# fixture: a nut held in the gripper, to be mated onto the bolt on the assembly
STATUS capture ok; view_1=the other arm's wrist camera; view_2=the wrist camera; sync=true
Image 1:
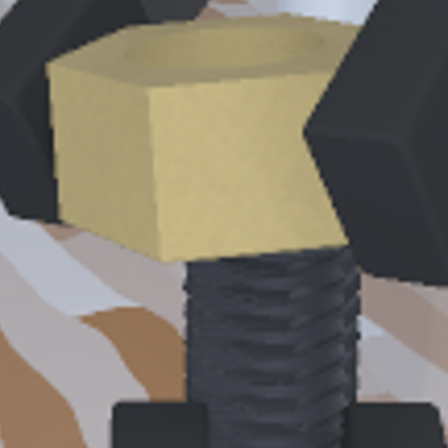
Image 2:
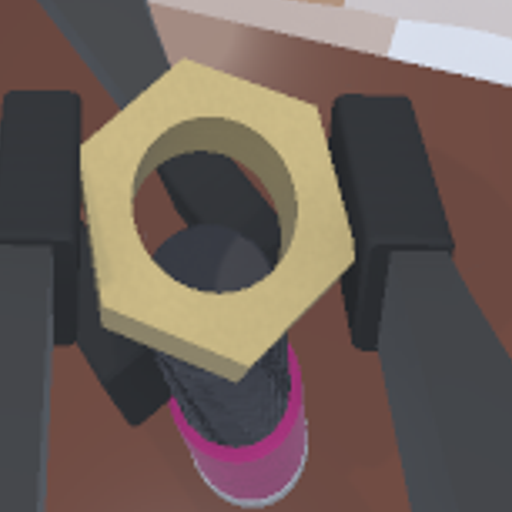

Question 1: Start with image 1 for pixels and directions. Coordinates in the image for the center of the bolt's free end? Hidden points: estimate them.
(272, 205)
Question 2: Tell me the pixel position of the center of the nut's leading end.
(235, 205)
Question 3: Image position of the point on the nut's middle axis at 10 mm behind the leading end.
(227, 89)
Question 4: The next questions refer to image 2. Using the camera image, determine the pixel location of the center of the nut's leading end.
(204, 230)
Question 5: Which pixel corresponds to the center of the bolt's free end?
(209, 297)
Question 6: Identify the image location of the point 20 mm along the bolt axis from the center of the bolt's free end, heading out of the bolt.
(194, 243)
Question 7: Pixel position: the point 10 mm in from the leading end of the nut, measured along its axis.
(211, 209)
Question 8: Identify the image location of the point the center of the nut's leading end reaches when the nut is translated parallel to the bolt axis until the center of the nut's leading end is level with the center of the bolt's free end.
(206, 236)
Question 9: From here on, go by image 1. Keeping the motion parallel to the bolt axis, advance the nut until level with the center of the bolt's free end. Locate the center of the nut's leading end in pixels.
(235, 232)
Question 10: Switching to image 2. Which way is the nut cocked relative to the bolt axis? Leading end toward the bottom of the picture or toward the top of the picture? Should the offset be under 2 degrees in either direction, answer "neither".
up
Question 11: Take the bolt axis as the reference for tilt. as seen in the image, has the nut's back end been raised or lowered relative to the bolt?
it's been lowered.
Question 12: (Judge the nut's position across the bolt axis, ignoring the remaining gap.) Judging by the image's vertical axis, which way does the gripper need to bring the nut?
Down
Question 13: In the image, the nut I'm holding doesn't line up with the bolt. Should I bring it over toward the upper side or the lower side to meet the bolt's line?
lower
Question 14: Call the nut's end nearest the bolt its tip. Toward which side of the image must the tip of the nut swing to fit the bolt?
Right
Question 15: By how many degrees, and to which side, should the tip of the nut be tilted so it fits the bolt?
8° to the right
